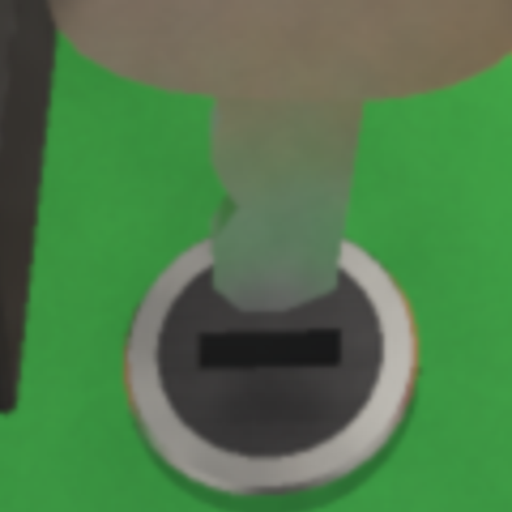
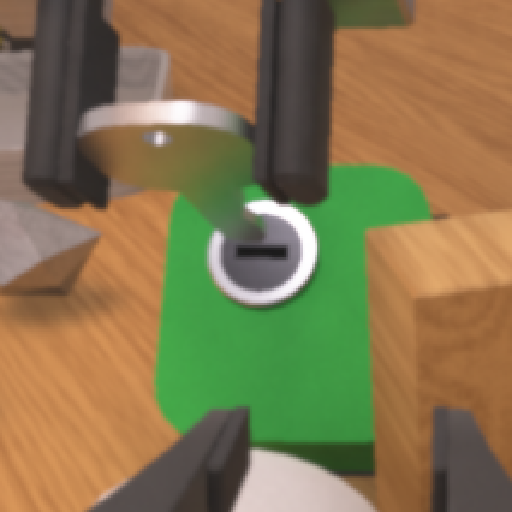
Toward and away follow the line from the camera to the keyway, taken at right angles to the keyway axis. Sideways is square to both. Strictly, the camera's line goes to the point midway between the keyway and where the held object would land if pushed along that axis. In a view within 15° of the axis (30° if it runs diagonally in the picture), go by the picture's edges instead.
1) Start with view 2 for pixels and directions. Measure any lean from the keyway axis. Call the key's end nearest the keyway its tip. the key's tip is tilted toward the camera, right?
yes

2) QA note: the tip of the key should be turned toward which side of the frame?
Left

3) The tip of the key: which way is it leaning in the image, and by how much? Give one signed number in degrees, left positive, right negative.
-5°

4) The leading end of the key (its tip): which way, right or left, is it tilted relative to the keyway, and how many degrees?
Right, 5°
